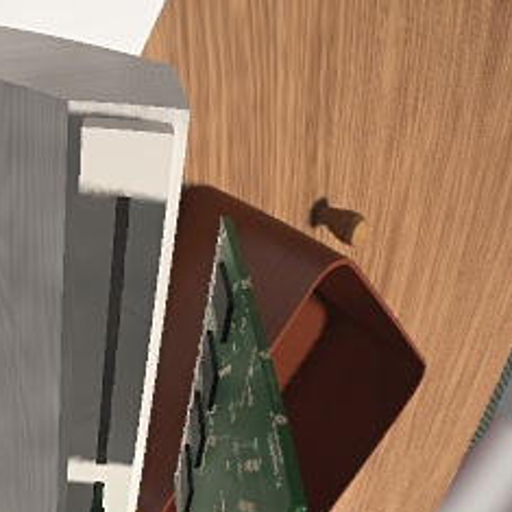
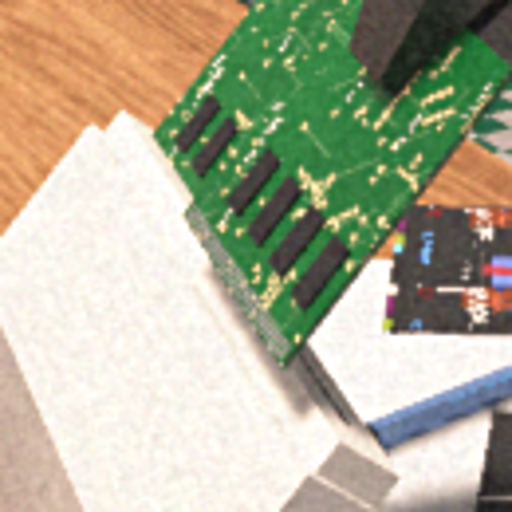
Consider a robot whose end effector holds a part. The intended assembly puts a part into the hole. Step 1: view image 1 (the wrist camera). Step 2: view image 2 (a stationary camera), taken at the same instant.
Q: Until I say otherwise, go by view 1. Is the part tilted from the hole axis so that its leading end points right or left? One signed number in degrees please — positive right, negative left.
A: 0

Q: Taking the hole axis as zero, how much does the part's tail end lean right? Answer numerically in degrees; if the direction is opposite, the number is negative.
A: 0

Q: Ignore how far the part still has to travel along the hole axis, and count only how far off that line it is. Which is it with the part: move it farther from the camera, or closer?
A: Move it closer to the camera, 3.2 mm.

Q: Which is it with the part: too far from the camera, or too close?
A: Too far from the camera, 3.2 mm.

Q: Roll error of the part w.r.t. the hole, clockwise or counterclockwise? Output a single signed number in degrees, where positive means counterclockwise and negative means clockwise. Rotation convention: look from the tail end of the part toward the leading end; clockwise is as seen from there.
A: 0

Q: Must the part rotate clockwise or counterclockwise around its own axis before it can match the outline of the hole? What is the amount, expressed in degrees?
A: 0°
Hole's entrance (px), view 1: (111,348)
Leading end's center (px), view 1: (199,365)
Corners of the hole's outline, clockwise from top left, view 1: (116,198), (130,199), (106,464), (95,463)
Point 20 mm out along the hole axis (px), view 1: (108,410)
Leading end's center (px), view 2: (230,288)
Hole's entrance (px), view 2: (292,342)
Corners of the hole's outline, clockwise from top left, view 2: (239,267), (248,273), (351,427), (342,421)
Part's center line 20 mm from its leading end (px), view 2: (293,207)
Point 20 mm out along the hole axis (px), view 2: (354,262)
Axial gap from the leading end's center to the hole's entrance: 2.5 mm
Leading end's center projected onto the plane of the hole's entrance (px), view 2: (222,299)
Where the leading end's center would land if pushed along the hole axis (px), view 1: (198,358)
